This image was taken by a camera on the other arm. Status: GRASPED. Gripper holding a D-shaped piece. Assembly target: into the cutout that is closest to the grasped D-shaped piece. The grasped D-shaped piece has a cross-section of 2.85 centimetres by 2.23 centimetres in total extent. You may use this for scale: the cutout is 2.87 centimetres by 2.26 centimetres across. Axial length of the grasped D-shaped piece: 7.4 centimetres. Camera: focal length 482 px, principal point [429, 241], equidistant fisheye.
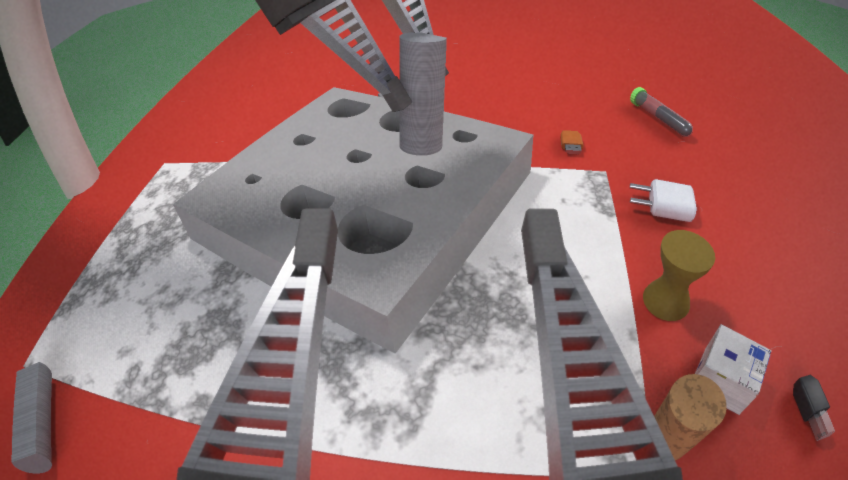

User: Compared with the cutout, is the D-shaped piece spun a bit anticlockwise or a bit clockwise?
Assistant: clockwise

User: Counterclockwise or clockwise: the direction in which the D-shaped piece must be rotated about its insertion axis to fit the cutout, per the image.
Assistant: counterclockwise

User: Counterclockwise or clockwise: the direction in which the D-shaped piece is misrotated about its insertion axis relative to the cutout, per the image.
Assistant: clockwise

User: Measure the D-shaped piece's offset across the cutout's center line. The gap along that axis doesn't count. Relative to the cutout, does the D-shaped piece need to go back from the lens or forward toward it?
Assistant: Back from the lens, 4.8 mm.

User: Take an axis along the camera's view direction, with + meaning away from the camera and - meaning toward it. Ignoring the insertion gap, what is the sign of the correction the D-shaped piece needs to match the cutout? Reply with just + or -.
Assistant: +

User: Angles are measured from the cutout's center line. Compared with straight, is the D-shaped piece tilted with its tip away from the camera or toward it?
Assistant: It's tilted with its tip toward the camera.

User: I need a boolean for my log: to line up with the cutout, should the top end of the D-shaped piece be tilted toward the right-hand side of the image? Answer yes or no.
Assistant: no

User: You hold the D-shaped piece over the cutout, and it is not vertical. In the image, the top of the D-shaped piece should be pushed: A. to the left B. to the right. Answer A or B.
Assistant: A
